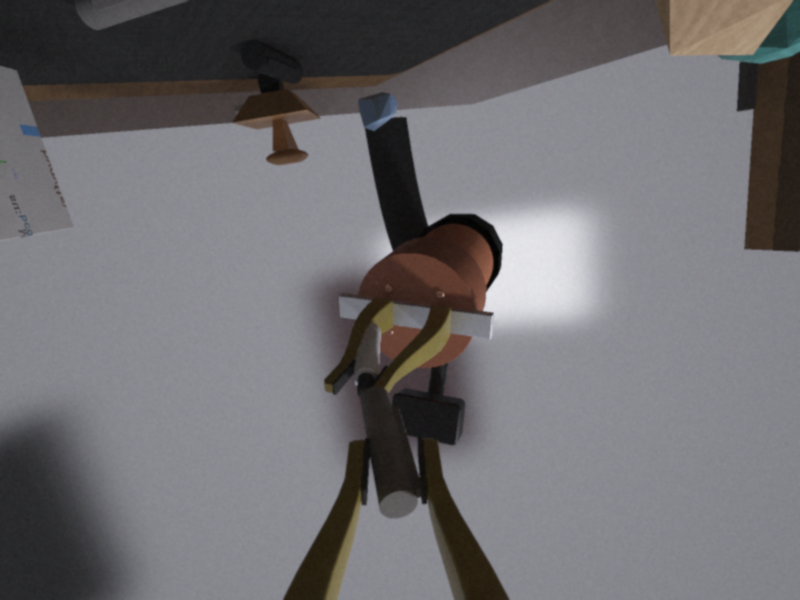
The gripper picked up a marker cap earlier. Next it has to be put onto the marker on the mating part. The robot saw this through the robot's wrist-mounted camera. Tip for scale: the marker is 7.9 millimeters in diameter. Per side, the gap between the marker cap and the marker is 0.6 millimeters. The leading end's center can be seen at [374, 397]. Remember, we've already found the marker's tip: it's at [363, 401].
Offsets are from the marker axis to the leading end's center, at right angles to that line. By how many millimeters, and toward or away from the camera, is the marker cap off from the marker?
13 mm toward the camera.

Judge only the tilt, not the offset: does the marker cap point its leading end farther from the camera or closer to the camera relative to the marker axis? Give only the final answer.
Closer

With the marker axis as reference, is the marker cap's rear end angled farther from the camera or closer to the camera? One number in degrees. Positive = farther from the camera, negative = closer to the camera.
+3.8

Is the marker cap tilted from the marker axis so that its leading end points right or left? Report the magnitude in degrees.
10.3° left

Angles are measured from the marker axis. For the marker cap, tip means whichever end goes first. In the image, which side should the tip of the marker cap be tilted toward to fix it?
Right

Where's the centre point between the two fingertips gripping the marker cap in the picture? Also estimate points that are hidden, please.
[393, 444]

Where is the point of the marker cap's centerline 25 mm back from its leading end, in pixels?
[385, 443]

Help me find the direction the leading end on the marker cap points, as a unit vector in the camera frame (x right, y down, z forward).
[-0.19, -0.44, 0.88]

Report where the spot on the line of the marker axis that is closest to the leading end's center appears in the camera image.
[361, 424]

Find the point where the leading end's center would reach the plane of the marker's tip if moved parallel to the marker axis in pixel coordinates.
[375, 376]

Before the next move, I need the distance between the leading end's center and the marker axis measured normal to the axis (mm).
14
